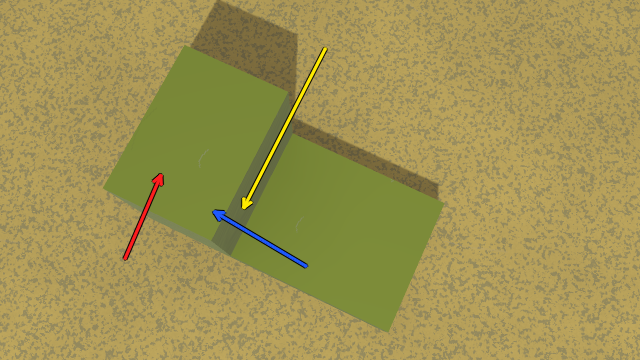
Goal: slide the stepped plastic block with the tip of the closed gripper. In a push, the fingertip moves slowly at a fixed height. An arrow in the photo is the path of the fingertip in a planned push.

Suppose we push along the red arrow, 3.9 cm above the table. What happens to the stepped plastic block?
It slides, and turns clockwise by about 20° (seen from above).
